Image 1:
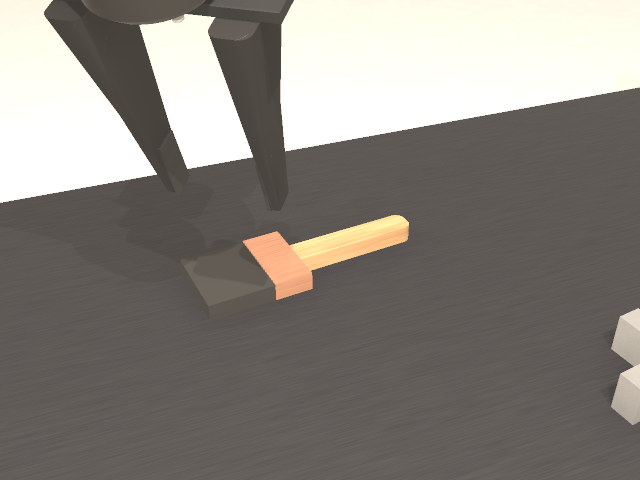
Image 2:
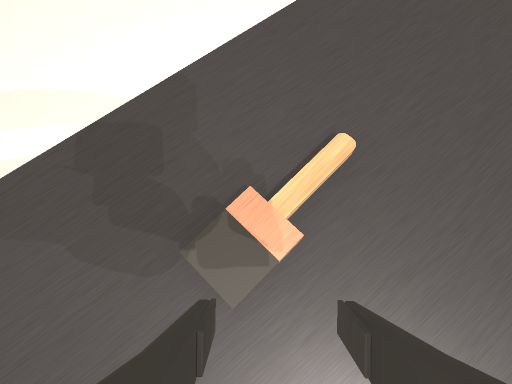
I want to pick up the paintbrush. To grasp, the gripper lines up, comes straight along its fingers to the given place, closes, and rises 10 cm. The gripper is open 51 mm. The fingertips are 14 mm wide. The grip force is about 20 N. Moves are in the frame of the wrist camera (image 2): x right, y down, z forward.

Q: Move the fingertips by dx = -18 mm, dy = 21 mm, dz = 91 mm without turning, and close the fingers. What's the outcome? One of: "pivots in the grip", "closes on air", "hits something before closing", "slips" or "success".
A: slips

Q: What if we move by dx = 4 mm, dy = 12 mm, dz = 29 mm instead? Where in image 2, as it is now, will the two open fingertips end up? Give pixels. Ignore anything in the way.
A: (229, 318) and (330, 319)

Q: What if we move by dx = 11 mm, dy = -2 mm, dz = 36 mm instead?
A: (244, 286) and (340, 287)

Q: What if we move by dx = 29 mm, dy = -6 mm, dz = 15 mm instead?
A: (282, 289) and (392, 291)
